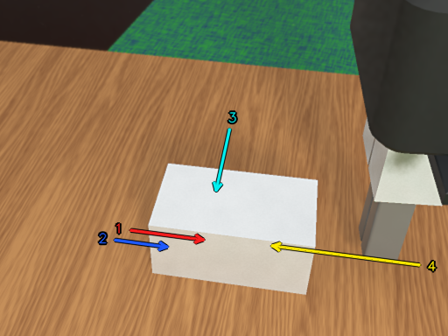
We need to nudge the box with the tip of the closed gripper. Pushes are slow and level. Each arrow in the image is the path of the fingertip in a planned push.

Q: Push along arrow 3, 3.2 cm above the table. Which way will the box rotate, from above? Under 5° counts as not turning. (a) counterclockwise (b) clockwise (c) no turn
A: a
